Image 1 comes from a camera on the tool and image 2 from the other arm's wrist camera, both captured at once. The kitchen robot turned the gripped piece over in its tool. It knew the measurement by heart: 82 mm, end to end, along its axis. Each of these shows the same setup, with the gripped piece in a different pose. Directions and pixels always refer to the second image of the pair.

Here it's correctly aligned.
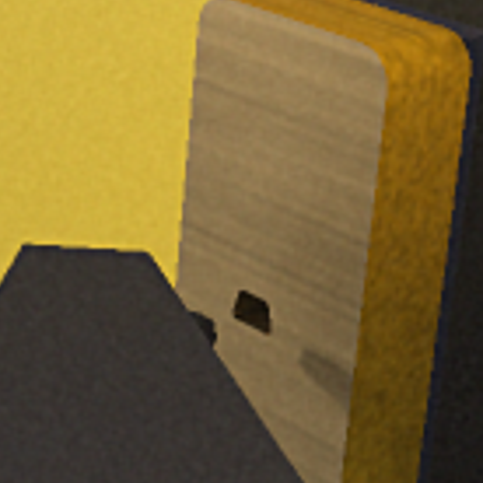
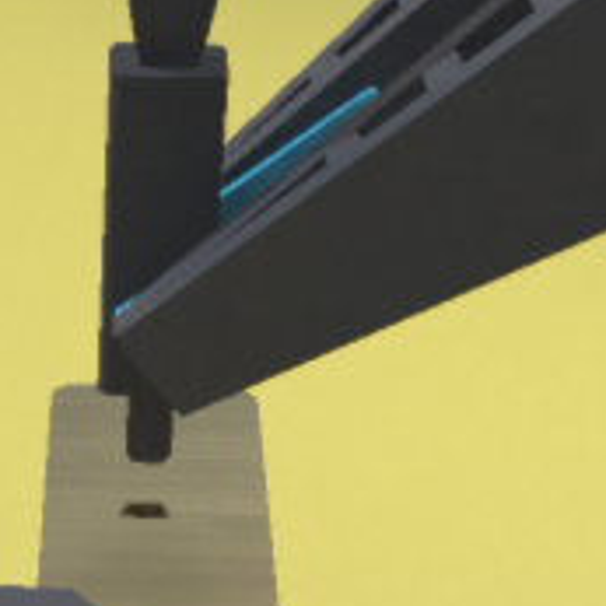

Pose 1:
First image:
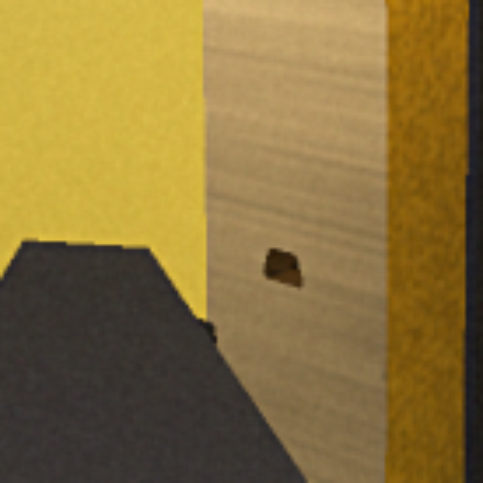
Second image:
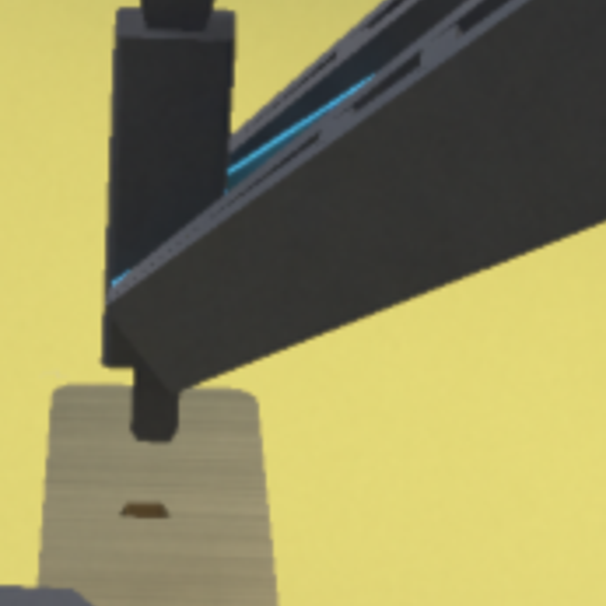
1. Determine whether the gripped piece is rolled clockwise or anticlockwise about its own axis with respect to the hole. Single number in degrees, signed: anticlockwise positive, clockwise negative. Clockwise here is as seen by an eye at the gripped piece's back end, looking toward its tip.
-2
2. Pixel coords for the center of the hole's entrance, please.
(145, 510)

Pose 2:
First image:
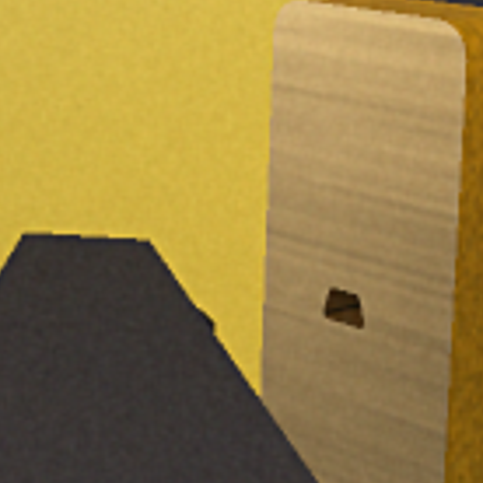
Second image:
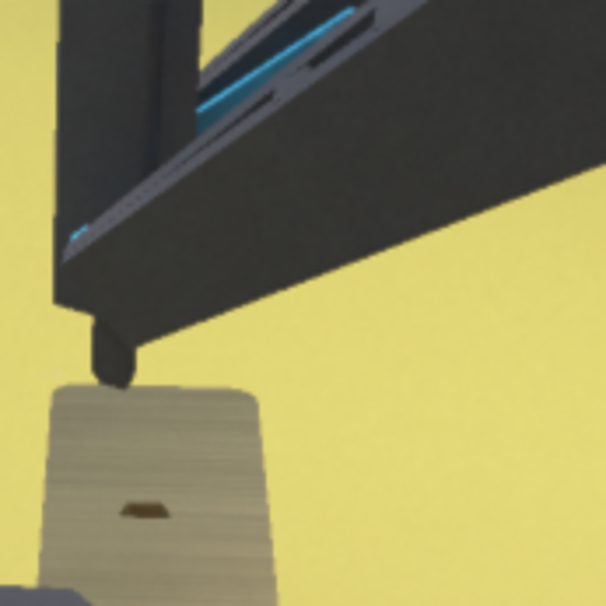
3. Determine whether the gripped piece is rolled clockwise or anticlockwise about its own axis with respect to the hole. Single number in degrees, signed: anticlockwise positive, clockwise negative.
-28
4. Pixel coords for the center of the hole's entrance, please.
(145, 510)

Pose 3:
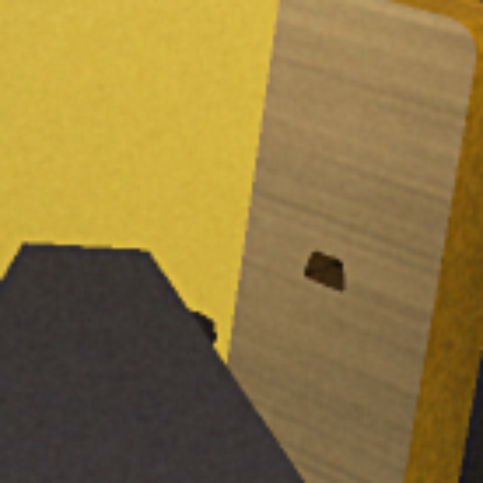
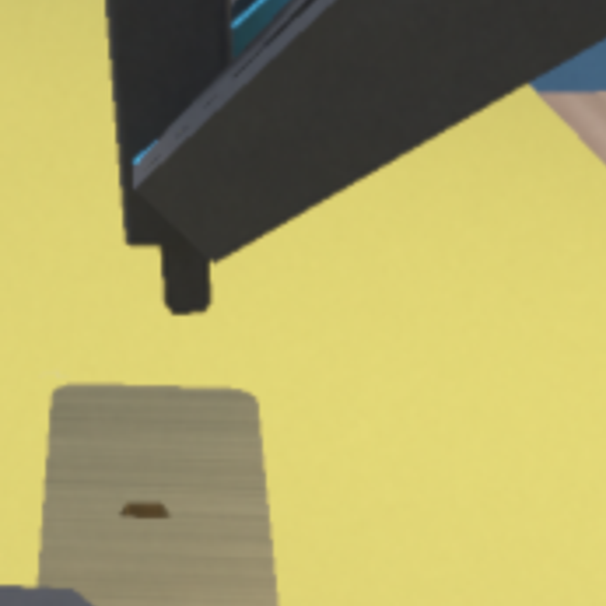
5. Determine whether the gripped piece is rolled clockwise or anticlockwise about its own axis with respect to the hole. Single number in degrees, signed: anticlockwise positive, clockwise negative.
-2
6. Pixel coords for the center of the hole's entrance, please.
(145, 510)
